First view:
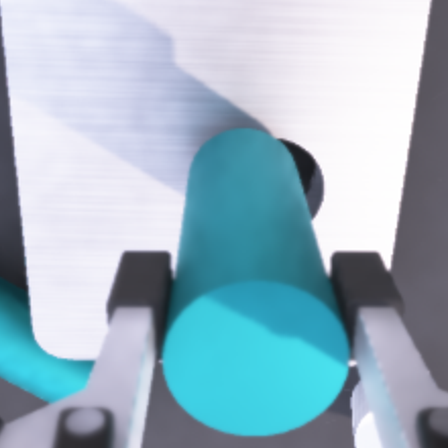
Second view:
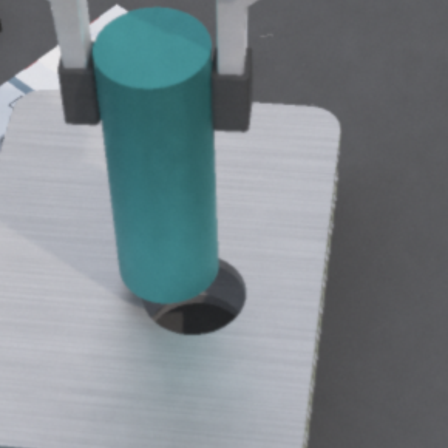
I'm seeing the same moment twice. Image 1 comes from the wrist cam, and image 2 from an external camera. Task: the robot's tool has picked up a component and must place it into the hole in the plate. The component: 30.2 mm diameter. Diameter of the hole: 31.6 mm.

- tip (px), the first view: (242, 181)
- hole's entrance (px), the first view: (269, 191)
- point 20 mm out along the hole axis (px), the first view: (274, 218)
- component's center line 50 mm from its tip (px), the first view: (248, 264)
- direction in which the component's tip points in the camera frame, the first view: [0.00, -0.43, 0.90]
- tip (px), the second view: (168, 264)
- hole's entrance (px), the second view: (194, 293)
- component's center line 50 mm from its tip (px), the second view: (159, 146)
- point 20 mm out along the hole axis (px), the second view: (191, 250)
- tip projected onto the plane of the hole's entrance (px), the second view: (169, 278)
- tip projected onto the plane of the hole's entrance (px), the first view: (242, 173)
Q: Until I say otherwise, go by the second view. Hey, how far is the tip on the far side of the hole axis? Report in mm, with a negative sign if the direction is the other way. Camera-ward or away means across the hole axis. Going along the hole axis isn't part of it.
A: 7
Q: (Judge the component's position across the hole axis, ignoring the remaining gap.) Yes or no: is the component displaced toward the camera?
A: No
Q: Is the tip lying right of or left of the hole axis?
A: left
